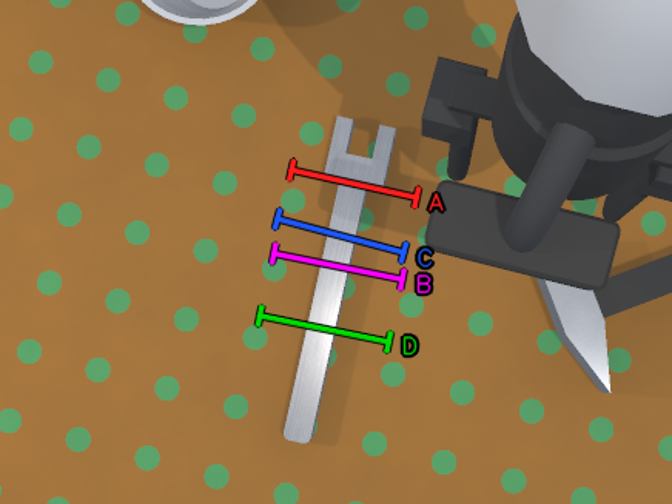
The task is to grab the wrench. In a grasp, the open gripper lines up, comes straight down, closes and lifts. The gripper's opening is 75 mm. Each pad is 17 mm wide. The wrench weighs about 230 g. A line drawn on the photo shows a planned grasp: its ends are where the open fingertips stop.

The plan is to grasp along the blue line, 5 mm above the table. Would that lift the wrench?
No
